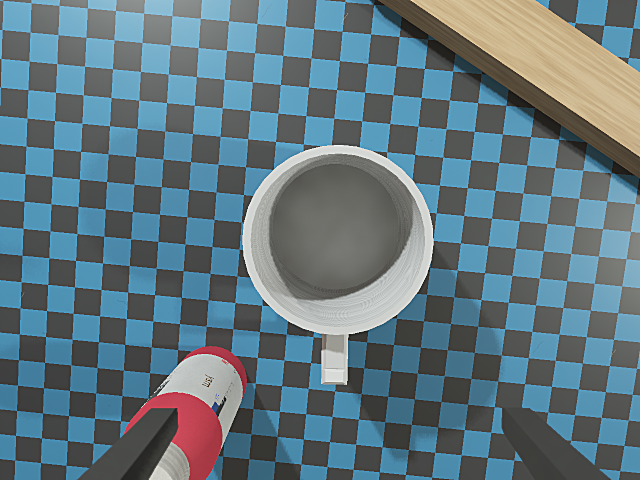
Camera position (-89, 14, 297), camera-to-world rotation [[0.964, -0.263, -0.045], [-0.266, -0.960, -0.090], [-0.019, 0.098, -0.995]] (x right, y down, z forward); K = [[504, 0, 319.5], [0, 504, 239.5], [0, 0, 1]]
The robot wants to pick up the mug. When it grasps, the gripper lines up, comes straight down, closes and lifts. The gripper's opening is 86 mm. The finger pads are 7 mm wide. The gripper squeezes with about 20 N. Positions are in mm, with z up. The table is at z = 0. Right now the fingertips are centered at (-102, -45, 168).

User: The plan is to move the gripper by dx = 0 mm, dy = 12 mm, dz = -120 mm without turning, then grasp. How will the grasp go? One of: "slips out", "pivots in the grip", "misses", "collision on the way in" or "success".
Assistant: success

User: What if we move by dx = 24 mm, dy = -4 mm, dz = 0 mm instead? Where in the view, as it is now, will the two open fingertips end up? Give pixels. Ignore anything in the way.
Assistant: (269, 410) and (595, 410)

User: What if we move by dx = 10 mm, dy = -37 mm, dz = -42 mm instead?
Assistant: (271, 454) and (515, 455)
